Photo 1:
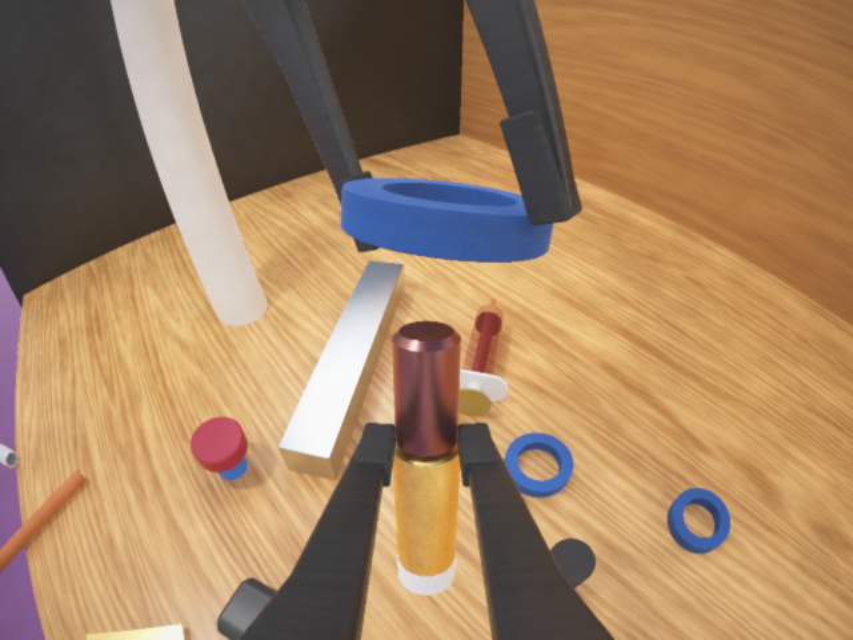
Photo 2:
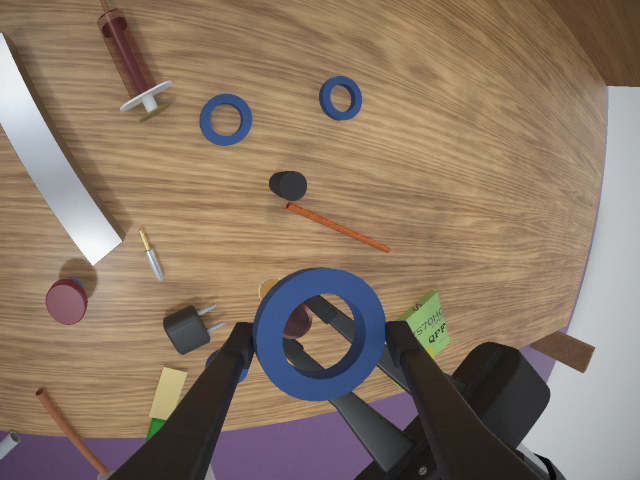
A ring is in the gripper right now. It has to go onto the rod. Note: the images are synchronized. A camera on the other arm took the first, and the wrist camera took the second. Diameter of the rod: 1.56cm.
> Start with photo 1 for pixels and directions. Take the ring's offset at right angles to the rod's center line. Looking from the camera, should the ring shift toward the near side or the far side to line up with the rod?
Far side
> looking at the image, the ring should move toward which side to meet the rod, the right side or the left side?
the left side
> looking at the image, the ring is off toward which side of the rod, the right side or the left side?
the right side
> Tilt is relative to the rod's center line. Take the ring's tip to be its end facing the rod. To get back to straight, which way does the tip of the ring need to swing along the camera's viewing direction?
Toward the camera
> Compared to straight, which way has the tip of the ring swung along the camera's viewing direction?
Away from the camera
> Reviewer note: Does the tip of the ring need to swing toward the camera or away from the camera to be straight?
The tip needs to swing 4° toward the camera.
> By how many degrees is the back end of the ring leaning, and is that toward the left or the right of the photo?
6°, toward the right.
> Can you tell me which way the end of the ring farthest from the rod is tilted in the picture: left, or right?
Right
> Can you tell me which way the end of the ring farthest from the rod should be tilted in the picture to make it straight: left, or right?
Left
